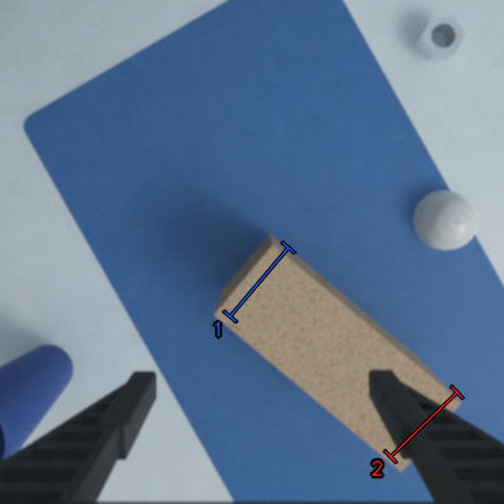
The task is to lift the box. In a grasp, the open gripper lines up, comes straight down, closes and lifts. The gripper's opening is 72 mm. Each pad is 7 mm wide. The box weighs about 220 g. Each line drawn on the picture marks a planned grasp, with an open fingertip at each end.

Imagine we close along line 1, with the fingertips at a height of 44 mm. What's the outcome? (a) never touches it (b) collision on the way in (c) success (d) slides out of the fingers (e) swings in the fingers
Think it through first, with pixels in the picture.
Open fingertips: (230, 316) and (288, 247)
Way in: clear.
The fingers overlap it by 32 mm from their tips.
Width at the pads: 65 mm
Once gripped, the pads press on it head-on.
Weight: about 220 g
Center of mass: (328, 338), 73 mm horizontally from the middle of where it's gripped
The pads can hold that.
Answer: c
